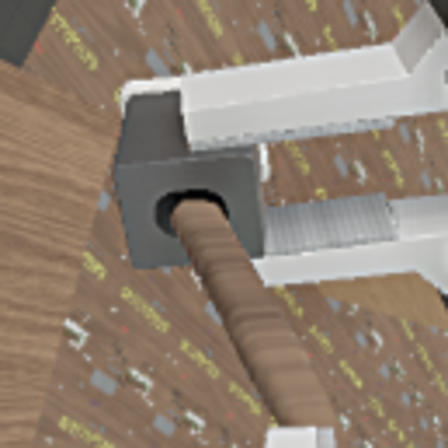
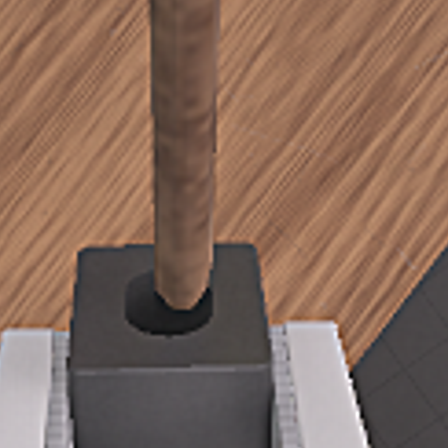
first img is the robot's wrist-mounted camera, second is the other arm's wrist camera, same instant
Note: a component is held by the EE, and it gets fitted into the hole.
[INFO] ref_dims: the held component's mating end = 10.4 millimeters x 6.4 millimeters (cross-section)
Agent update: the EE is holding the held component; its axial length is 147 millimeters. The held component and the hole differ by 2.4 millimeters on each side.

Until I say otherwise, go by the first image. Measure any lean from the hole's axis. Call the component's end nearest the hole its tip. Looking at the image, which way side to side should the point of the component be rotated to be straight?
Right
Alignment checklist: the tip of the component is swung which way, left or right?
left
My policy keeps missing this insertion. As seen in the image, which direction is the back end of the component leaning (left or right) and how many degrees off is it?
Right, 14.8 degrees
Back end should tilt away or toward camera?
away
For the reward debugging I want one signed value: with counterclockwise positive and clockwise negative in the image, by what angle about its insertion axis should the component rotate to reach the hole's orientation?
11.3°
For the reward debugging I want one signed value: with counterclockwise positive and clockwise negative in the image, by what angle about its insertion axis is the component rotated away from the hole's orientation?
-11.3°
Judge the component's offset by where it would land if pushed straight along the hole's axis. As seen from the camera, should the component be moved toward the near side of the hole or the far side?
far
